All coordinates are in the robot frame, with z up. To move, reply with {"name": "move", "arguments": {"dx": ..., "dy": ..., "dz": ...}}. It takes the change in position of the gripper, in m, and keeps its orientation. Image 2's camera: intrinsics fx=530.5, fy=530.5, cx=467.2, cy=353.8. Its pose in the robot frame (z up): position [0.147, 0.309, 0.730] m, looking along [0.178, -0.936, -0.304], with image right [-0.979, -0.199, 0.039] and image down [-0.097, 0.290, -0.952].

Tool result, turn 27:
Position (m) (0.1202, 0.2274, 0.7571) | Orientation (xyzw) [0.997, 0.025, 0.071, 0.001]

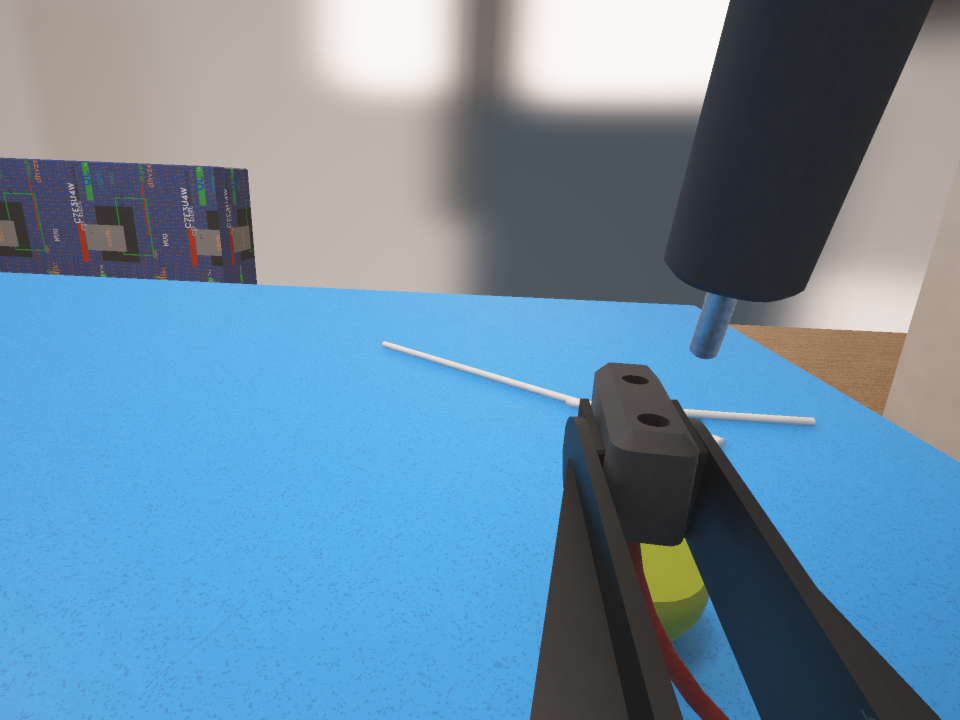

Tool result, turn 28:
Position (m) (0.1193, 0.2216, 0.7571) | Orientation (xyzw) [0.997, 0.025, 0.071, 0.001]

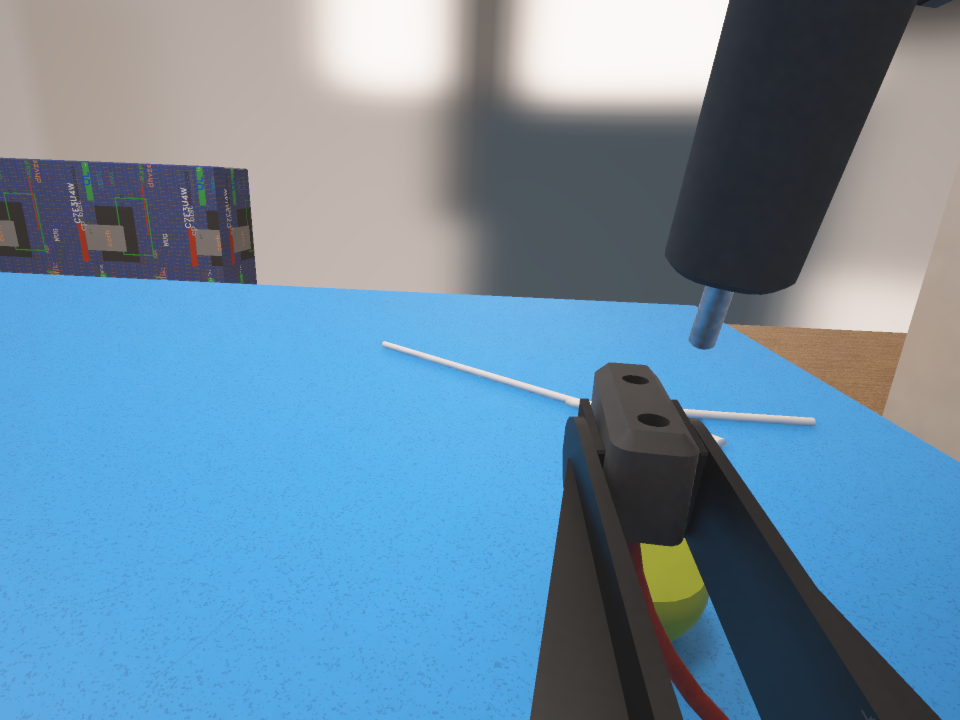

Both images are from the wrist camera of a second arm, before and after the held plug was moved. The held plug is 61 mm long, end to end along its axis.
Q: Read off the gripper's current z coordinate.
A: 0.7571

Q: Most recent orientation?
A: [0.997, 0.025, 0.071, 0.001]

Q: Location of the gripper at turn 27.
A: (0.1202, 0.2274, 0.7571)

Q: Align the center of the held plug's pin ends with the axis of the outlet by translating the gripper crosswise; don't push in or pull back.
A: {"name": "move", "arguments": {"dx": 0.0113, "dy": 0.0120, "dz": -0.0001}}
